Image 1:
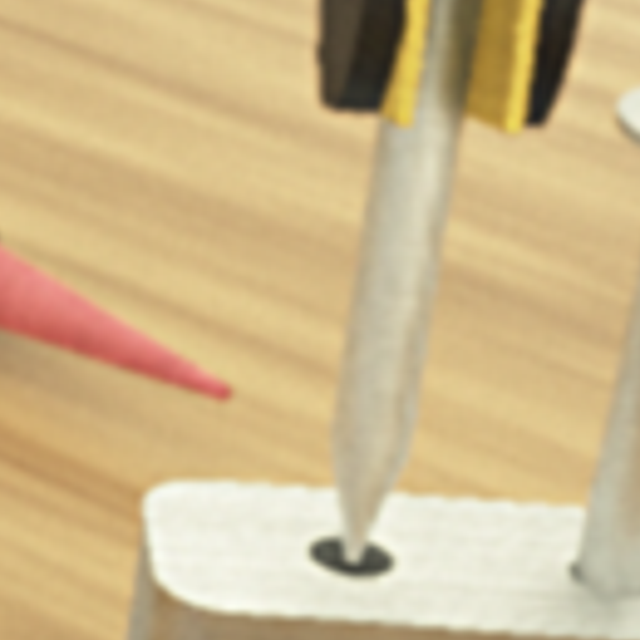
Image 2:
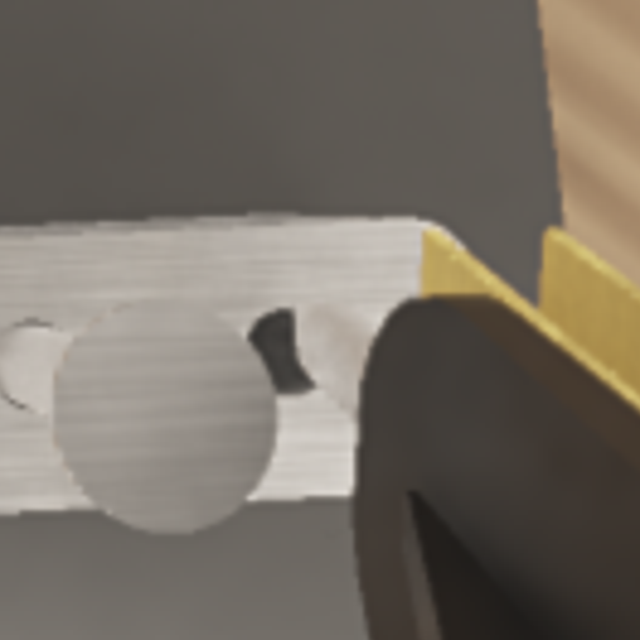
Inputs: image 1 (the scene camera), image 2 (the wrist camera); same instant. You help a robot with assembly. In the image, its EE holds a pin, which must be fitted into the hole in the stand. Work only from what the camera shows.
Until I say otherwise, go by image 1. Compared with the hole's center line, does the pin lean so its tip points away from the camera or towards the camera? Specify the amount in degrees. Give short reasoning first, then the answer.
If it were straight, the pin would be seen about 62° from end-on
It's seen about 77° from end-on
Its tail end leans 77 - 62 = 15° away from the camera, so its tip points towards the camera
Final answer: towards, 15°
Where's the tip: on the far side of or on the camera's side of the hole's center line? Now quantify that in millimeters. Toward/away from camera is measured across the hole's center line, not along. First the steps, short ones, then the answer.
Image 1: tip at (351, 560), hole at (351, 556)
Image 2: tip at (299, 305), hole at (288, 352)
Let g be the gap along the axis, d the offset away from image 1's camera, and s the offset to the right in image 1
s ≈ 0.1 mm
In image 1 it looks -0.3 mm out along the axis: 0.88 g + 0.47 d = -0.3
In image 2 it looks -3.1 mm across the axis (down is positive): 1.0 d + 0.06 s = -3.1
Solving: g = 1.3 mm, d = -3.1 mm
Final answer: camera's side, 3.1 mm
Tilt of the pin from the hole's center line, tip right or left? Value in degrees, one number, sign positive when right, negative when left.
1
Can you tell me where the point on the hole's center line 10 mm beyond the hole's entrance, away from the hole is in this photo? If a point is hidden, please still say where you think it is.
(376, 421)
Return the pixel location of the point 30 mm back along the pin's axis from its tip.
(424, 98)
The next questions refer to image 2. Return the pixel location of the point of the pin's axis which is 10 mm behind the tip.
(351, 357)
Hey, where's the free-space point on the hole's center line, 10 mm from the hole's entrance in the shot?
(342, 364)
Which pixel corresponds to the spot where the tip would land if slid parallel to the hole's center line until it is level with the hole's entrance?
(292, 303)
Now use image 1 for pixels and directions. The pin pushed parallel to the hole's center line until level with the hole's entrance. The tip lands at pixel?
(348, 579)
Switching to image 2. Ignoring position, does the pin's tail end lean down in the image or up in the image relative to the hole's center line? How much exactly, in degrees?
down, 15°
